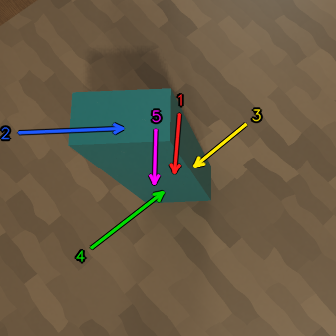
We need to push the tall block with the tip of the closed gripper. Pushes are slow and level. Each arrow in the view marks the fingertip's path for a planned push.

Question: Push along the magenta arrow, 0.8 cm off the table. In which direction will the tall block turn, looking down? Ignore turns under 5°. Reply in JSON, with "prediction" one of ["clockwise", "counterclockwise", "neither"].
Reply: {"prediction": "counterclockwise"}
